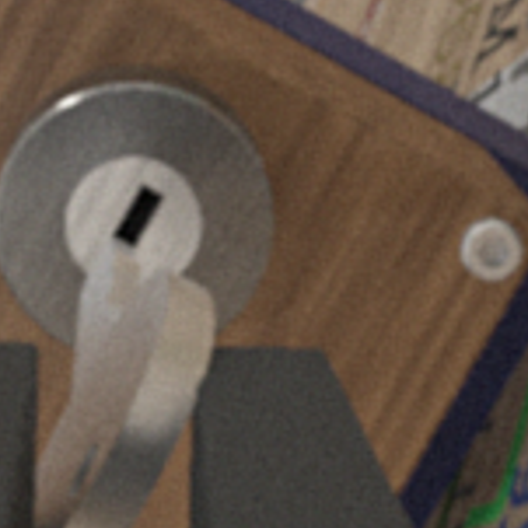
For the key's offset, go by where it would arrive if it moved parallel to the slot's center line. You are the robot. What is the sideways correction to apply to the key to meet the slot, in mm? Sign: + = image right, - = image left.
+1.9 mm
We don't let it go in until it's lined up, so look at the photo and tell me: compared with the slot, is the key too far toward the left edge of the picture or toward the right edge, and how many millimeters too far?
Toward the left edge, 1.9 mm
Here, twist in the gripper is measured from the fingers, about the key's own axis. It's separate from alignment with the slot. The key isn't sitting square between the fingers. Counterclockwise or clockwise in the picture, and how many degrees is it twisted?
Clockwise, 28°
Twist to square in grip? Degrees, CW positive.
-28°
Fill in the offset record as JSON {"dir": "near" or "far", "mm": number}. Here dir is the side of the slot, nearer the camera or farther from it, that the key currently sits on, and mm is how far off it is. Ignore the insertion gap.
{"dir": "near", "mm": 0.8}
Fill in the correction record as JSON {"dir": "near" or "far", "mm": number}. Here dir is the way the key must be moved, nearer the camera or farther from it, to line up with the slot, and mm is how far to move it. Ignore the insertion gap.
{"dir": "far", "mm": 0.8}
